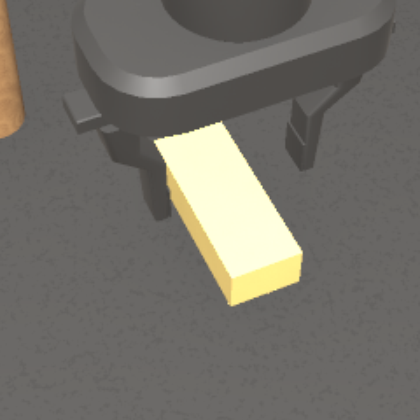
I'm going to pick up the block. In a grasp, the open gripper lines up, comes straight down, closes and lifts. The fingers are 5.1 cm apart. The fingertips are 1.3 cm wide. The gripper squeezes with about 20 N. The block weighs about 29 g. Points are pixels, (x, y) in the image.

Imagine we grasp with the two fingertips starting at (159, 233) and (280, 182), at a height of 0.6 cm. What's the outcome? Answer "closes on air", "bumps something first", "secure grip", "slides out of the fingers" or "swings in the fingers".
secure grip
